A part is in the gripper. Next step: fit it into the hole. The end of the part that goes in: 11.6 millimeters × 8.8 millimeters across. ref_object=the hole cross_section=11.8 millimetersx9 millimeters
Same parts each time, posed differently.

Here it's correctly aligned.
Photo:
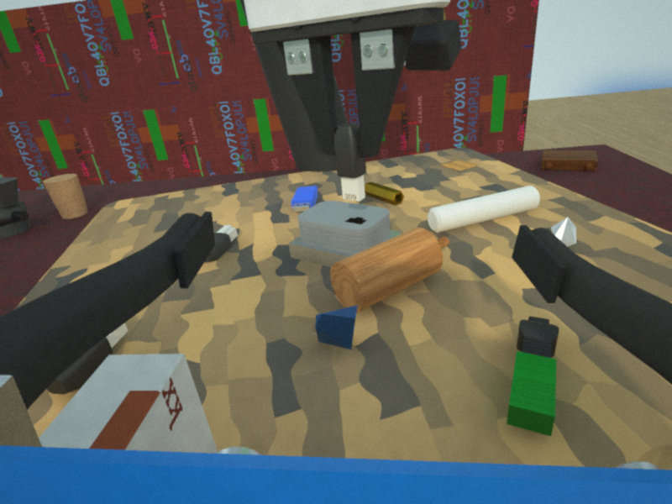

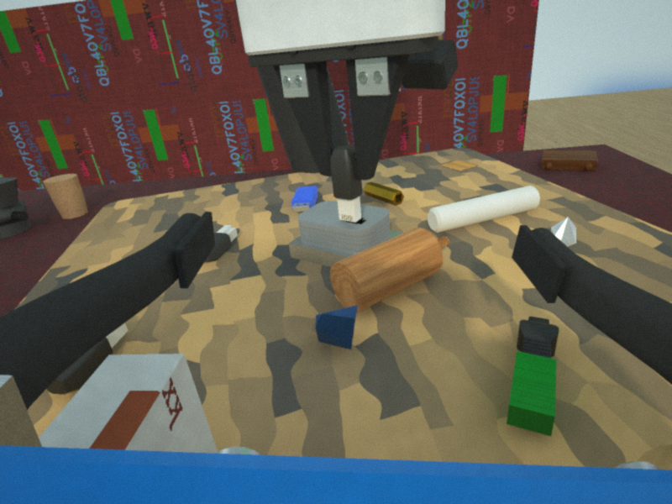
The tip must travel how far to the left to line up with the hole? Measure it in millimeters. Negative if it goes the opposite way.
-3
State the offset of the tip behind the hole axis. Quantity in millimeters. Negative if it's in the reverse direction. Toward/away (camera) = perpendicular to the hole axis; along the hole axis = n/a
-5

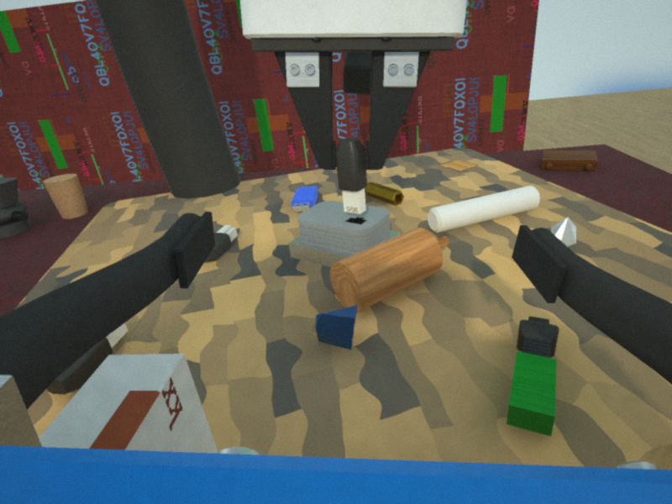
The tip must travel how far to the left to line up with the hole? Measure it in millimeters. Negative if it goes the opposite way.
0
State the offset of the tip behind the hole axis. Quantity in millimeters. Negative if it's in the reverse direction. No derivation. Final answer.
0
